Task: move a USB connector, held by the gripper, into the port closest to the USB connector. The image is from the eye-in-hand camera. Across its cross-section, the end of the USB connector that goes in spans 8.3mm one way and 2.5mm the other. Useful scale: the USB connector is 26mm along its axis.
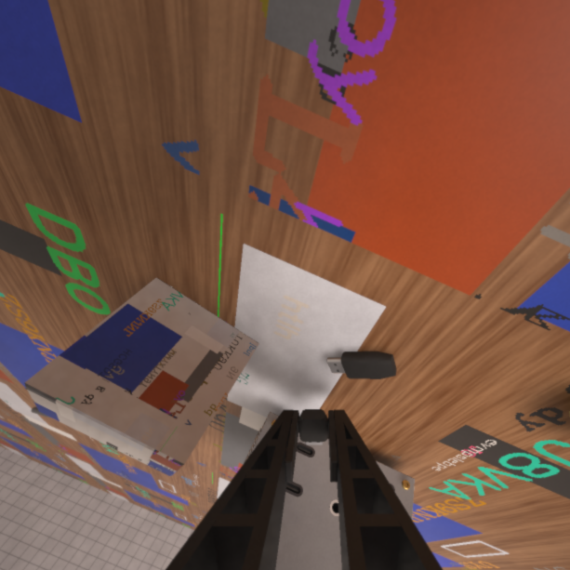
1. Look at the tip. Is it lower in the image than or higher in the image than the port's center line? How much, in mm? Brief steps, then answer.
Tip at x=314, y=442, port at x=305, y=449
Gap along the axis ≈ 16.6 mm
Pushed straight in, it lands at x=304, y=453
Its miss has a component of 3.6 px down in the image
Scale that way ≈ 2.07 px/mm
Offset = 3.6 / 2.07 = 1.7 mm
Answer: Lower, 1.7 mm
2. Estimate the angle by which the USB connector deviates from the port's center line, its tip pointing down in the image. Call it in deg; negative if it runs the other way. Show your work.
Tip at x=314, y=442
20 mm back along its center line: x=313, y=421
If it were straight, that would be at x=329, y=426
The difference has a component of 4.3 px up in the image
At about 2.39 px/mm, that's 4.3 / 2.39 = 1.8 mm
Its rear end leans asin(1.8 / 20) = 5° that way, so its tip points down in the image
Answer: 5
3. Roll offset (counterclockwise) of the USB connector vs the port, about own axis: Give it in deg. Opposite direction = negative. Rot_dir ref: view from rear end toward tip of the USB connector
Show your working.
Across its tip, its midline runs from x=305, y=442 to x=323, y=442
Matched to the port, that would run from x=305, y=440 to x=322, y=445
So it's rolled about 17° counterclockwise
Answer: 17
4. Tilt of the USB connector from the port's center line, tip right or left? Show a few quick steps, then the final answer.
Tip at x=314, y=442
20 mm back along its center line: x=313, y=421
If it were straight, that would be at x=329, y=426
The difference has a component of 15.2 px left
At about 2.33 px/mm, that's 15.2 / 2.33 = 6.5 mm
Its rear end leans asin(6.5 / 20) = 19° that way, so its tip points right
Answer: Right
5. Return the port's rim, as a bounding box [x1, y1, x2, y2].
[297, 444, 312, 455]
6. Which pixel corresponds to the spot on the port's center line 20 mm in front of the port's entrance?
x=317, y=436
